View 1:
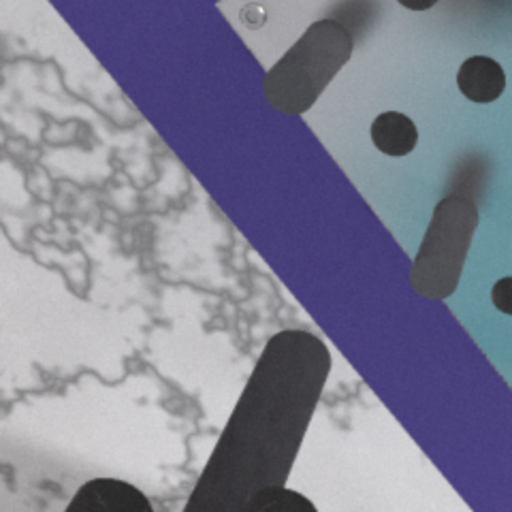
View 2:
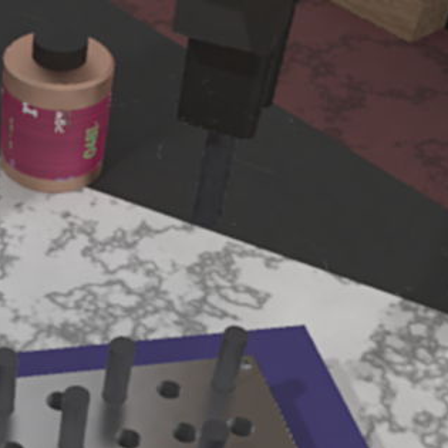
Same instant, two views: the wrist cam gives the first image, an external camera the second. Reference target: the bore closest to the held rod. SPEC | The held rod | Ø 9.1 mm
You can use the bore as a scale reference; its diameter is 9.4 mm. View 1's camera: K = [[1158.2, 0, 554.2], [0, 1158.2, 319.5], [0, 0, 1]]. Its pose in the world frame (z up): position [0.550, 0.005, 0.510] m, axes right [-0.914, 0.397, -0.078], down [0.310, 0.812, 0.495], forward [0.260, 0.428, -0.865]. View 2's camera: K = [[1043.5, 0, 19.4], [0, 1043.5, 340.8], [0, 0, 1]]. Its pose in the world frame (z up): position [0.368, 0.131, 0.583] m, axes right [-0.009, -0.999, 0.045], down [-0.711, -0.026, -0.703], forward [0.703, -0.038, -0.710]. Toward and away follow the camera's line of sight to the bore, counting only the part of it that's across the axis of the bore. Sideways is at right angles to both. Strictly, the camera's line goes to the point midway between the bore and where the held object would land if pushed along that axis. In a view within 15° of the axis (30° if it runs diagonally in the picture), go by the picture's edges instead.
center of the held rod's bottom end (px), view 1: (297, 358)
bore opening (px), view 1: (394, 134)
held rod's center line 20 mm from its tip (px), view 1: (257, 448)
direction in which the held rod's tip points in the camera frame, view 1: [0.04, -0.50, 0.87]
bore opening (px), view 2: (169, 389)
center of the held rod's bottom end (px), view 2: (205, 217)
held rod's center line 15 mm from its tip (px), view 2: (213, 179)
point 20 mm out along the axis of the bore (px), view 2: (177, 352)
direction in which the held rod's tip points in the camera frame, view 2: [-0.03, 0.68, 0.73]
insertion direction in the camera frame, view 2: [-0.05, 0.70, 0.71]
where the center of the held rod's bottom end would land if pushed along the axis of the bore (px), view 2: (166, 396)
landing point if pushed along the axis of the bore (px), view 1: (413, 133)
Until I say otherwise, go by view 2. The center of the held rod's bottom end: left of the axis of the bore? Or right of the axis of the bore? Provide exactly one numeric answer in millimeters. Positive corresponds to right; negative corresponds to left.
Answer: 0
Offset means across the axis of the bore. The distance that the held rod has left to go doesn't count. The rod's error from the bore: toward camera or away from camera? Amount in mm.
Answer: Toward camera, 4 mm.
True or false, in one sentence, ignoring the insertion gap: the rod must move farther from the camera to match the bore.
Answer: True, it must move farther from the camera.
